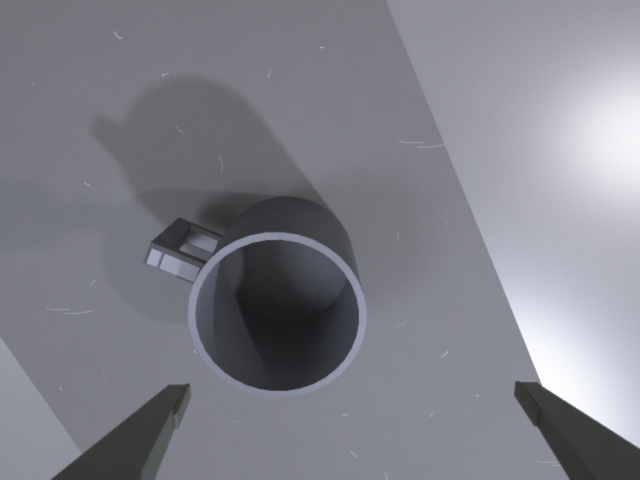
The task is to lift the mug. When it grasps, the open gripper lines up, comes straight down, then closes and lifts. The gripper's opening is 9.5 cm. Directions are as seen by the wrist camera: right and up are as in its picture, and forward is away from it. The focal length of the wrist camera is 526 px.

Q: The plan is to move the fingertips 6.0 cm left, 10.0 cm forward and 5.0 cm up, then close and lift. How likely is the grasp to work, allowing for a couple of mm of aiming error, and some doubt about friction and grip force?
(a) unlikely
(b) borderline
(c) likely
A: a

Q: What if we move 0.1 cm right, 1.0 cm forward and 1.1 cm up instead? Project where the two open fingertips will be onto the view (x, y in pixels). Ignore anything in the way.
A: (203, 344) and (506, 342)

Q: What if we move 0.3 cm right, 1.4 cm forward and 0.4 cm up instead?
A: (211, 365) and (507, 363)
